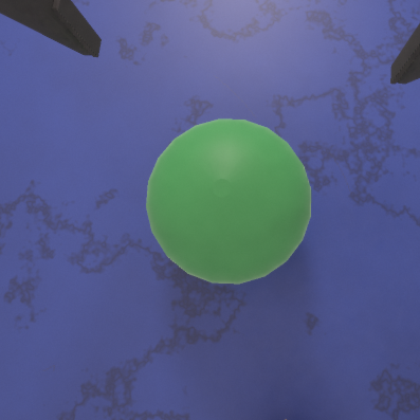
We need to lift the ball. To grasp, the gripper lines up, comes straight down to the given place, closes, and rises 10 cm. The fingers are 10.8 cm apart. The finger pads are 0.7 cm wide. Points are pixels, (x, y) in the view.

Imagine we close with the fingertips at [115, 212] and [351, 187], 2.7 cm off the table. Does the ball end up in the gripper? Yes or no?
Yes
